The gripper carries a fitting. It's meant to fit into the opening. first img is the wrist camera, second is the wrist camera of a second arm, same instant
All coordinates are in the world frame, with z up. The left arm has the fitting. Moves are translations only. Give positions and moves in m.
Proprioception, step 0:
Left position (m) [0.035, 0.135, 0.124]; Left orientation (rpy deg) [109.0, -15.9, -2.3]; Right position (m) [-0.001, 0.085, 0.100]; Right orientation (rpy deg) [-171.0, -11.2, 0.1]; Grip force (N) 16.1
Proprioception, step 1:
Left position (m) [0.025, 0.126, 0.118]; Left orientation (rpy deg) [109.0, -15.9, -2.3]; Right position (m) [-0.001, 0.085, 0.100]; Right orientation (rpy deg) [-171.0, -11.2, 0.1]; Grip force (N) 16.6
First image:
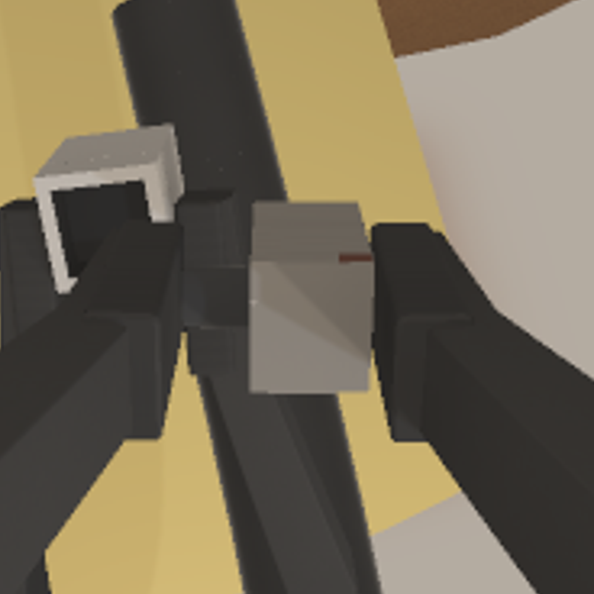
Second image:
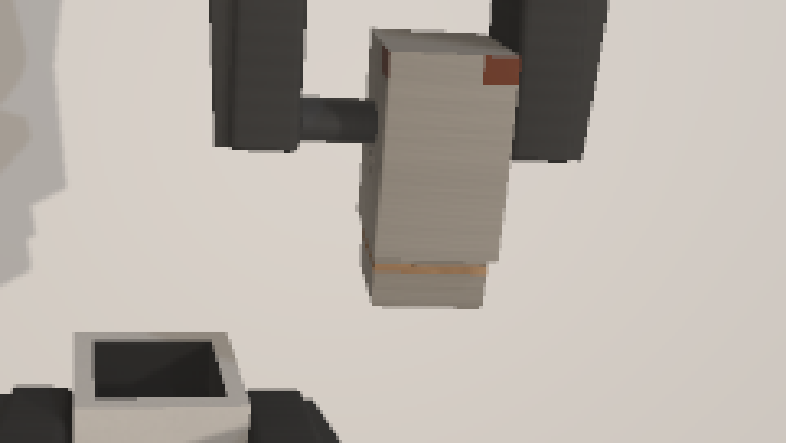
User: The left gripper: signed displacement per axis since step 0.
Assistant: [-0.010, -0.009, -0.006]

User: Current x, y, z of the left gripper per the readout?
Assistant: [0.025, 0.126, 0.118]
